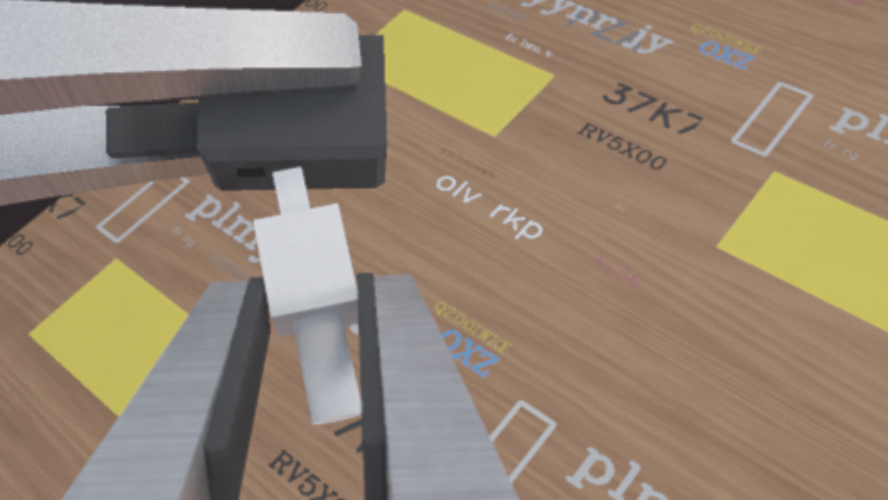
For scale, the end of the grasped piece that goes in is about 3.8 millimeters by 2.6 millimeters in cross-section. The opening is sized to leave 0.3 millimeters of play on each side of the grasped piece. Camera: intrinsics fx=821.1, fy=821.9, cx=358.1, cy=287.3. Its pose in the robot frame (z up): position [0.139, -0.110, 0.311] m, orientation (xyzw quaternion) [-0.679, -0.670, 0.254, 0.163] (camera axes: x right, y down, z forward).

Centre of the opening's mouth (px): [249, 172]
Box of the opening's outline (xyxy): [232, 167, 266, 177]
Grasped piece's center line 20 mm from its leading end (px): [316, 312]
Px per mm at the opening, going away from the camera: 2.8
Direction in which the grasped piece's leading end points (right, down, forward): [-0.21, -0.93, 0.31]
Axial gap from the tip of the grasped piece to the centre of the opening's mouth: 2.7 mm
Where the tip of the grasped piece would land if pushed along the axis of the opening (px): [287, 155]
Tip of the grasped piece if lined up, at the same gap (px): [249, 190]
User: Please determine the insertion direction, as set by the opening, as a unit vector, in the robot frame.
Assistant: [-0.94, 0.00, 0.33]
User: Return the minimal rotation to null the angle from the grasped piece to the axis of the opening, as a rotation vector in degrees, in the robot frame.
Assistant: [-4, 2, -11]
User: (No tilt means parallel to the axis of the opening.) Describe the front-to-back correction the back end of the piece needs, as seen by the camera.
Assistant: Leaning away from the camera
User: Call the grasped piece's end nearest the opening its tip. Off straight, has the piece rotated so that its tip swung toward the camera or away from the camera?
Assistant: Away from the camera
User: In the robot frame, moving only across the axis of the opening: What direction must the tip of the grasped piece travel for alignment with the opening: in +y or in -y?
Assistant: -y
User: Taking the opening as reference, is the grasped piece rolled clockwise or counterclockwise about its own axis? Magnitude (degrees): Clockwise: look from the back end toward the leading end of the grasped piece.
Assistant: Hard to tell from this view: somewhere between 6.0° clockwise and 22.0° counterclockwise. I'd look again from closer, or from another side.
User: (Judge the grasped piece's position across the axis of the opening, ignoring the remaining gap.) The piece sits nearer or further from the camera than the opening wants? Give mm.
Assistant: Nearer, 6.2 mm.
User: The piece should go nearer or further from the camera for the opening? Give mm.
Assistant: Further, 6.2 mm.
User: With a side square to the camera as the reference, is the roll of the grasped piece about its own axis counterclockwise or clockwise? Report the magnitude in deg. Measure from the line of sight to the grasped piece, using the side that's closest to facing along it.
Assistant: Hard to tell from this view: somewhere between 14.0° clockwise and 14.0° counterclockwise. I'd look again from closer, or from another side.
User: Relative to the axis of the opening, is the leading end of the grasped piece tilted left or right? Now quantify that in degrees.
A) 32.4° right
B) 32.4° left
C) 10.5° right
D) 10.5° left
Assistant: D
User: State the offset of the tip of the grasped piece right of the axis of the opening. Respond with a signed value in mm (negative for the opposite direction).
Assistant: 5.3
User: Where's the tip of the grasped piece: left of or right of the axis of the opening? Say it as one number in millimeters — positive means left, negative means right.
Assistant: -5.3
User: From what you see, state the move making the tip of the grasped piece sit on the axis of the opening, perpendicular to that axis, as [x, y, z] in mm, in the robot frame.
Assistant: [-1.6, -6.6, -4.5]
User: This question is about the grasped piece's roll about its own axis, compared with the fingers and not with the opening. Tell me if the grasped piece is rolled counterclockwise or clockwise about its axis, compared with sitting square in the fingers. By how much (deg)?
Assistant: Hard to tell from this view: somewhere between 12.0° clockwise and 16.0° counterclockwise. A closer look or another angle would help.
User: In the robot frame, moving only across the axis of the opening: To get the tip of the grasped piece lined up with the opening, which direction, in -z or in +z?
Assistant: -z
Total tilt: 11.6°
